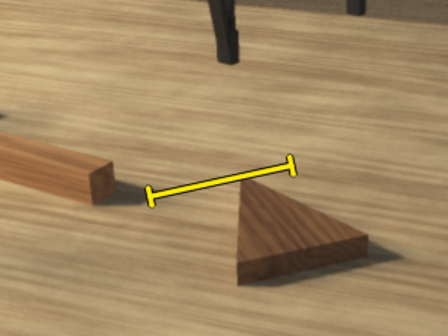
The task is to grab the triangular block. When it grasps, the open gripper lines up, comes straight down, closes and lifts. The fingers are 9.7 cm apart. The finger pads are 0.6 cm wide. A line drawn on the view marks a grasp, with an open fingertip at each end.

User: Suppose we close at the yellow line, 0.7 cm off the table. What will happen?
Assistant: The fingers miss it, and close on air.
